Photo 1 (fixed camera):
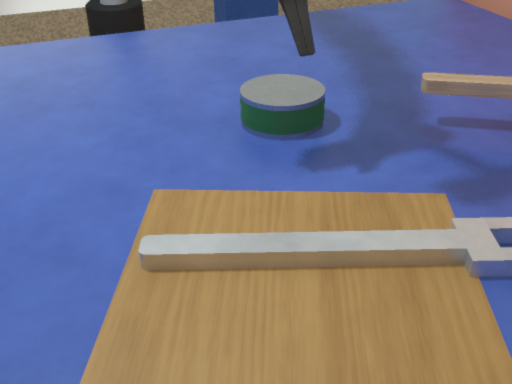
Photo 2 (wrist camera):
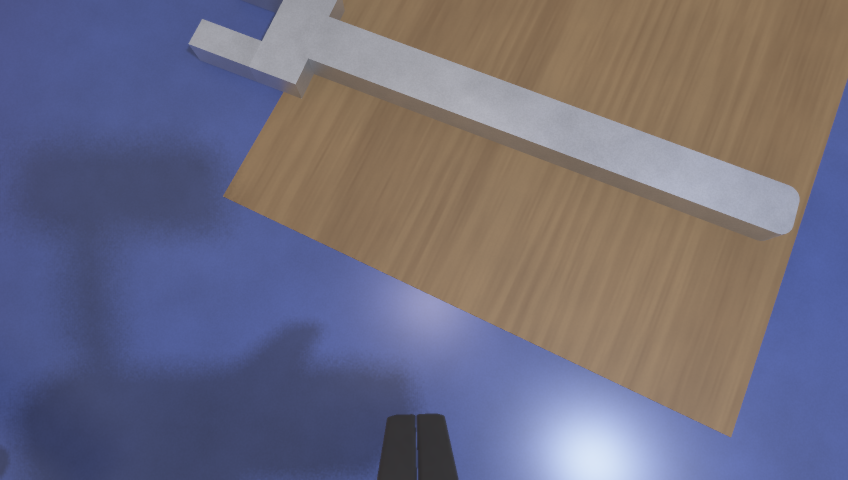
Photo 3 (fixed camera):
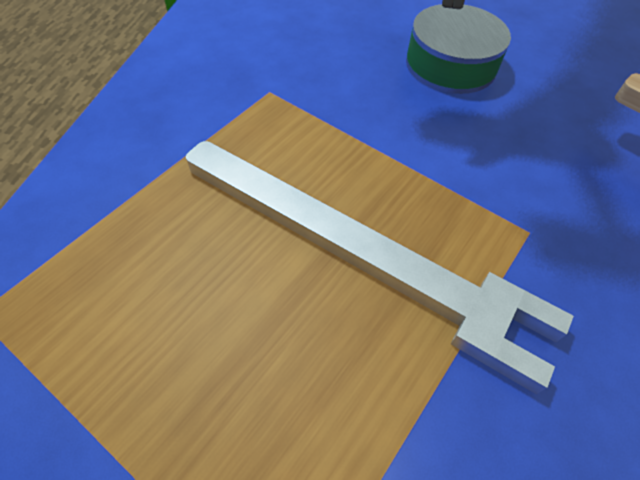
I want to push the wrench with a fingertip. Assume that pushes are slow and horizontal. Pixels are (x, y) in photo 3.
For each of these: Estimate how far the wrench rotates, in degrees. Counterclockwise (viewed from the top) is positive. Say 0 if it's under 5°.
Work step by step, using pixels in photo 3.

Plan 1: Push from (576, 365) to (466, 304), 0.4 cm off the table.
Center of mass: (368, 250)
Looking along the push, its line passes 0.2 cm right of the center of mass.
That leaves almost no lever to turn it.
Answer: 0
